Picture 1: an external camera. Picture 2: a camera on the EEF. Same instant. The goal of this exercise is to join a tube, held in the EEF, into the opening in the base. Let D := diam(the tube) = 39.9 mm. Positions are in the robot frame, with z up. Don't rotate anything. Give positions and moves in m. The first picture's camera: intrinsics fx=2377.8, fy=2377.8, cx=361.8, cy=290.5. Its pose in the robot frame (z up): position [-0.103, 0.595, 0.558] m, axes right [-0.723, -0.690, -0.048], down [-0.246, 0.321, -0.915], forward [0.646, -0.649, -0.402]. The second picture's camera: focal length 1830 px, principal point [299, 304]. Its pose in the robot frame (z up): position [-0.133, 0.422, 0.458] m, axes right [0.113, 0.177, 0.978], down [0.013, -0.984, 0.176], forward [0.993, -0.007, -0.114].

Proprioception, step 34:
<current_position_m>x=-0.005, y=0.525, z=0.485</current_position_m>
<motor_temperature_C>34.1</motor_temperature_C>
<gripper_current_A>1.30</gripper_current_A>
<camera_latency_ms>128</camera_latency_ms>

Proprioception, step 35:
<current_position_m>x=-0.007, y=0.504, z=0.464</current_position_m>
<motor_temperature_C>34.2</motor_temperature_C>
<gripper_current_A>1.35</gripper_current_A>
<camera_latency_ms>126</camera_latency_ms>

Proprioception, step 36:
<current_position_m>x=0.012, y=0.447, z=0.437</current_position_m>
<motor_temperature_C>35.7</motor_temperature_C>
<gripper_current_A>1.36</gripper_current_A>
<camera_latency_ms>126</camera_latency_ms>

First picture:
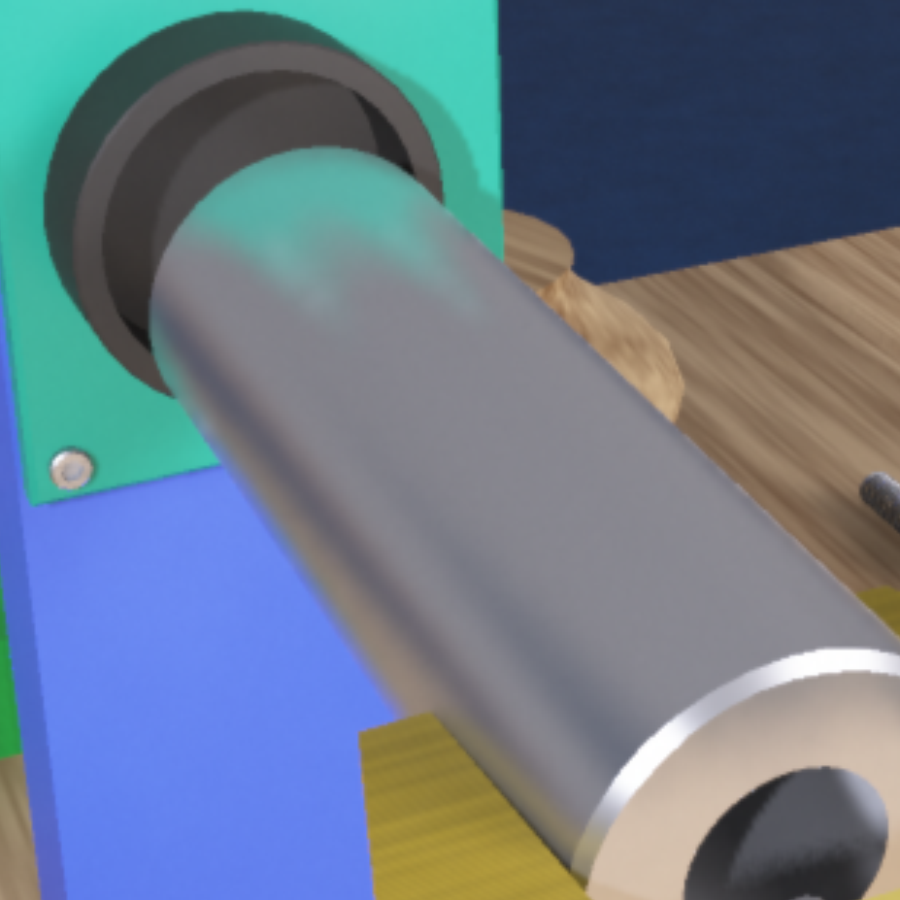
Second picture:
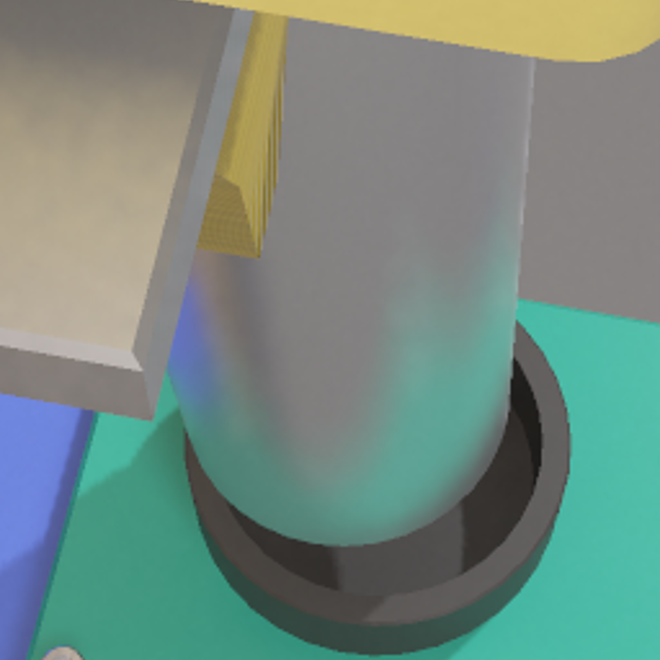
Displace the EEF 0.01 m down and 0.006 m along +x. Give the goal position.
x=0.018, y=0.447, z=0.427
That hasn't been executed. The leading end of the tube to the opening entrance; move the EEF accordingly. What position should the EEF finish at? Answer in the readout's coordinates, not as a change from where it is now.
x=0.025, y=0.441, z=0.441
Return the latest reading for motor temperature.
35.7 C
